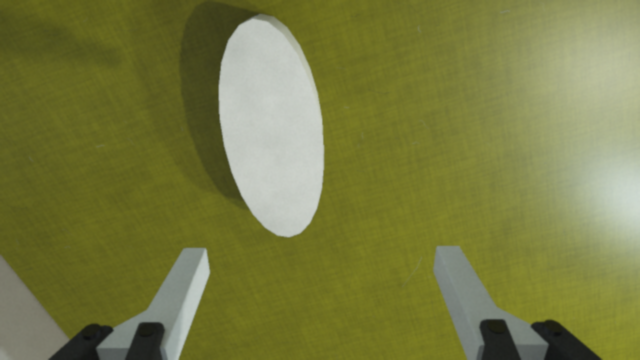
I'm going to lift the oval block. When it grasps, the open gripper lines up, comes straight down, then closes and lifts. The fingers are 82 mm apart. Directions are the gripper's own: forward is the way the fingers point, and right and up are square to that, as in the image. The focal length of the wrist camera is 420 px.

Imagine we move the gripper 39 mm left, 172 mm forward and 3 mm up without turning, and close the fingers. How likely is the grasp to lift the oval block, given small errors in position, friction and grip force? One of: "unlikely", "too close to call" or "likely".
too close to call
